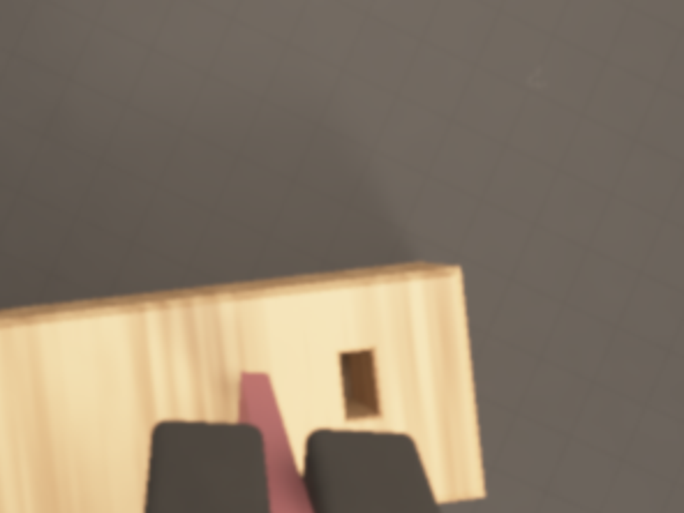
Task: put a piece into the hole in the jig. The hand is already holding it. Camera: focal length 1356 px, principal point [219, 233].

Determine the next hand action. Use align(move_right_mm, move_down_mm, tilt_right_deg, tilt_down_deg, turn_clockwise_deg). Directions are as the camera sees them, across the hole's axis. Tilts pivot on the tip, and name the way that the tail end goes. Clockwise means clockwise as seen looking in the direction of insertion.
align(15.6, -1.7, 4, -4, -10)

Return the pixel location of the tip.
[252, 402]

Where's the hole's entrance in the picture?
[359, 384]

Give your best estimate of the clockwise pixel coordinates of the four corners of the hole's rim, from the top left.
[338, 352], [373, 348], [380, 416], [345, 420]

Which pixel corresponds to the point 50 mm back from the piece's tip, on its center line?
[275, 506]

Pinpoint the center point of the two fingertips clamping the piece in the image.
[277, 503]

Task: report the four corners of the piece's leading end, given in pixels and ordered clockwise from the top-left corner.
[240, 370], [268, 372], [264, 433], [236, 432]

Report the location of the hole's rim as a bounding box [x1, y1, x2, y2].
[338, 348, 380, 420]

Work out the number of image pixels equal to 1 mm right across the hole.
7.1

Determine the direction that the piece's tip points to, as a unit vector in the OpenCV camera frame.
[-0.02, -0.08, 1.00]

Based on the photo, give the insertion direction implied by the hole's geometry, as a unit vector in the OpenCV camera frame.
[-0.09, -0.01, 1.00]

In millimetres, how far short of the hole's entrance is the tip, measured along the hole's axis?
Can't tell exactly from nearly end-on: probably 0 to 10 mm. A side view would help.

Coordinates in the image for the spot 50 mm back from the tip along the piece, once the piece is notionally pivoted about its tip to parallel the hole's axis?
[311, 469]

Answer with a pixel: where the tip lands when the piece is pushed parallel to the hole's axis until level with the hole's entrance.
[248, 398]

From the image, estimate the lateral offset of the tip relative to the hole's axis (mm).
16 mm
